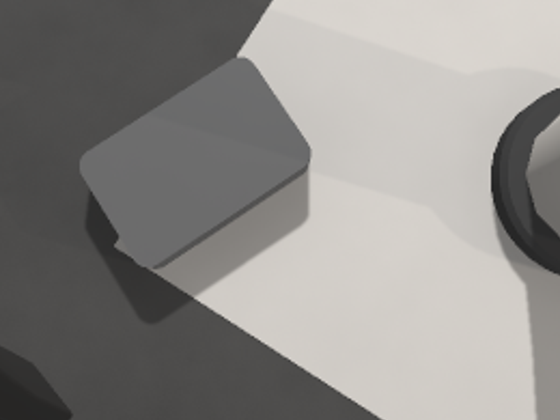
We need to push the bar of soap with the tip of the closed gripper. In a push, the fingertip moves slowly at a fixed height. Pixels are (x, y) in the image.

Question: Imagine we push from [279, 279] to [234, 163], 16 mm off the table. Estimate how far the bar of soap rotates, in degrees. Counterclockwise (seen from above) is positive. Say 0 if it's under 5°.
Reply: 21

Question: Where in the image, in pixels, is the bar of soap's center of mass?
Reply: [198, 163]

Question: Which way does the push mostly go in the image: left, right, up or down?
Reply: up
